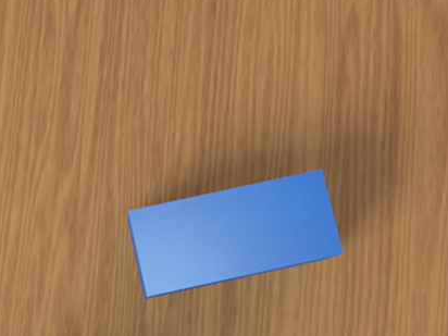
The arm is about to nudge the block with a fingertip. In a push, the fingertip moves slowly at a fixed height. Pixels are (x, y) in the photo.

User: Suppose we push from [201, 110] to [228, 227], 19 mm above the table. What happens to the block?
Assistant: It slides along with almost no turn.
